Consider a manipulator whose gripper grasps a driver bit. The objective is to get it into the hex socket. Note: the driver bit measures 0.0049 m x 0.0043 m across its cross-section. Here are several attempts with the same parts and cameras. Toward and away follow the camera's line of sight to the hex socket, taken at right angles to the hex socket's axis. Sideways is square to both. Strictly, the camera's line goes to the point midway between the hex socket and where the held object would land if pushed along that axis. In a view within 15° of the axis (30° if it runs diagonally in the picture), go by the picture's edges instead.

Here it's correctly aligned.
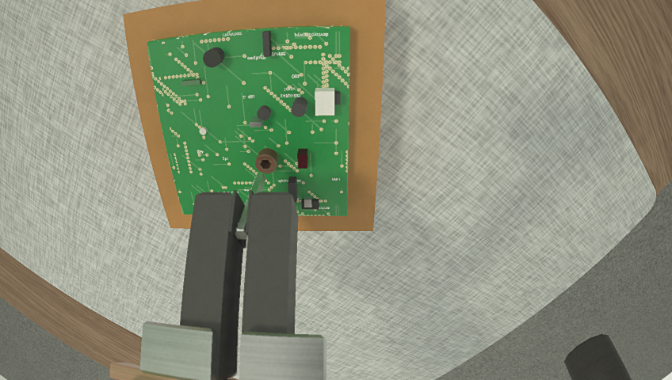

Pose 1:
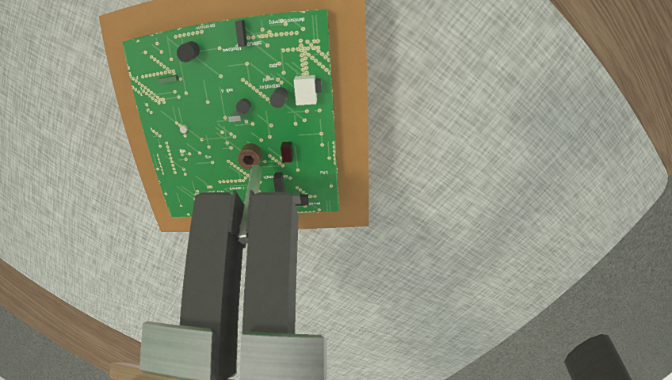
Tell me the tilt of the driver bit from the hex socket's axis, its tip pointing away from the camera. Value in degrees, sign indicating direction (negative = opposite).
-9

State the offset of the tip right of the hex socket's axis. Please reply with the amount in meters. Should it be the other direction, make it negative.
0.0047

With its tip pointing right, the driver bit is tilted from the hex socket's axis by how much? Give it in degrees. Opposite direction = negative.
-7

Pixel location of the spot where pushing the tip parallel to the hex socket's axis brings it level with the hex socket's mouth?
[259, 163]

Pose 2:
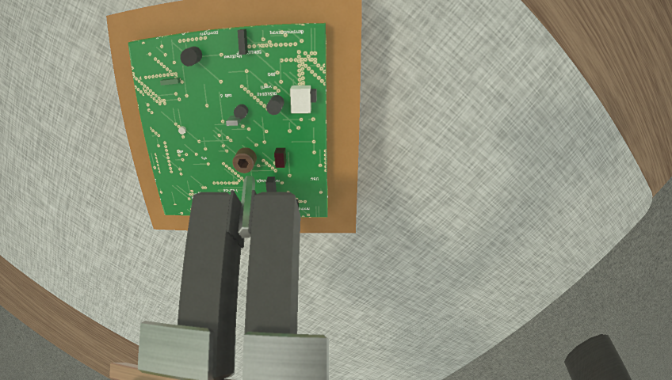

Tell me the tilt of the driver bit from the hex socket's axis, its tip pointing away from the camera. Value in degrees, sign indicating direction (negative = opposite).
6

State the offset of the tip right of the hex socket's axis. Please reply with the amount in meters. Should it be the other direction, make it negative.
0.0057

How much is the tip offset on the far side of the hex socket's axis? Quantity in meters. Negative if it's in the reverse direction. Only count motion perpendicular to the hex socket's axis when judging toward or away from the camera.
0.0000

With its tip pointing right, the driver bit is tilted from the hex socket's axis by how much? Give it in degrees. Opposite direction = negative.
-8

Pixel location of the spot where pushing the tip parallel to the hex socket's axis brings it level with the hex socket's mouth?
[254, 169]
